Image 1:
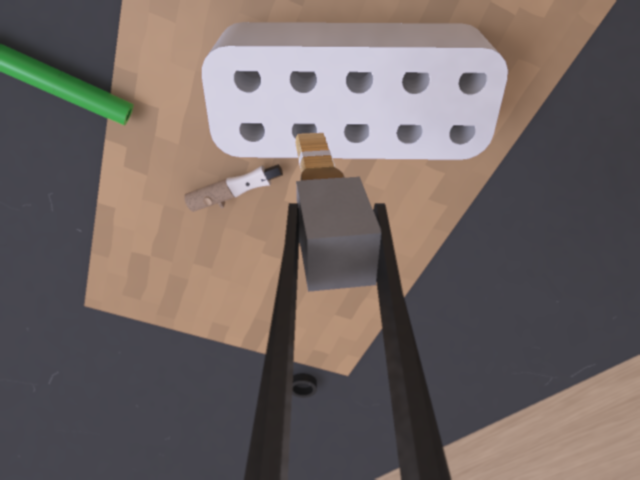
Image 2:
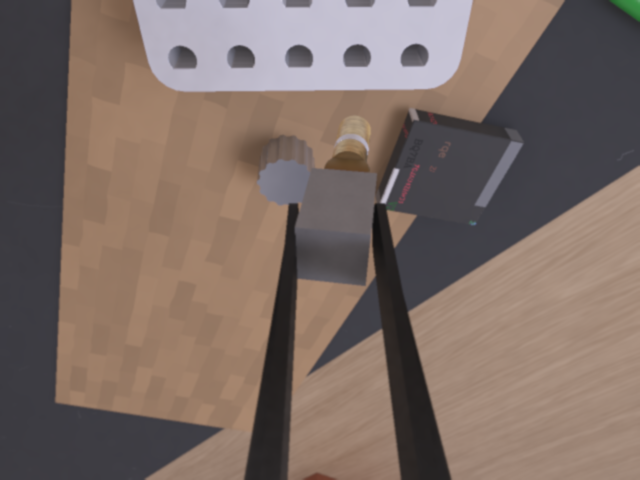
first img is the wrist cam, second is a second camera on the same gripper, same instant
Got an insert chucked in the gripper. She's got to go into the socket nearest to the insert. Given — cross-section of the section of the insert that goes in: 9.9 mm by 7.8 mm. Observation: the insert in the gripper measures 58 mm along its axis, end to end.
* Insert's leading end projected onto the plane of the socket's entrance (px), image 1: (315, 80)
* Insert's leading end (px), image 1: (310, 140)
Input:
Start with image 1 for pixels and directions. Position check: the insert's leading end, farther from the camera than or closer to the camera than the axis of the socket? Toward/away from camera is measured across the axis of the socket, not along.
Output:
Closer
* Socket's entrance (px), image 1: (303, 79)
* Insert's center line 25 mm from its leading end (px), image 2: (346, 174)
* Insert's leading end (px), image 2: (354, 129)
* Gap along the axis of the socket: 55.0 mm
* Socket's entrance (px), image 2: (356, 58)
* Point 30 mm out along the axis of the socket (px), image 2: (363, 92)
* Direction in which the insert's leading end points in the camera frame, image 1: [-0.14, -0.63, 0.77]
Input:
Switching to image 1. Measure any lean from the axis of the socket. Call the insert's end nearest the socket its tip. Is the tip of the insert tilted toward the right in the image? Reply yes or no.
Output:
no
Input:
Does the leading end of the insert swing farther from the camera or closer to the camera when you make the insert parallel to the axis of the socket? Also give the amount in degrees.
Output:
0.1° farther
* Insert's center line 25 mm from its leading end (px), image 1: (321, 183)
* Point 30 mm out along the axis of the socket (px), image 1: (299, 109)
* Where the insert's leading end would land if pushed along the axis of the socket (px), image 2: (344, 58)
